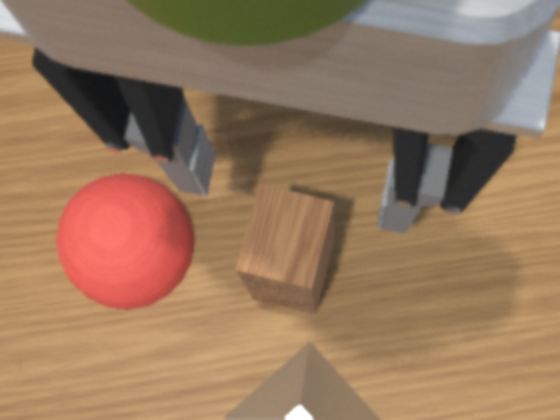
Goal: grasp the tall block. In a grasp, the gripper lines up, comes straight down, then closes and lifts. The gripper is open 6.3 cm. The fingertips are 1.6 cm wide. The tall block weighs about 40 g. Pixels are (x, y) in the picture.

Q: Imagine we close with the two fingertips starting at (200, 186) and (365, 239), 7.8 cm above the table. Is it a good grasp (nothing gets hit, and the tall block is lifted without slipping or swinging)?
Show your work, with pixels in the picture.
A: Way in: clear.
Between the pads: nothing. They close 1.0 cm short of it.
Answer: No
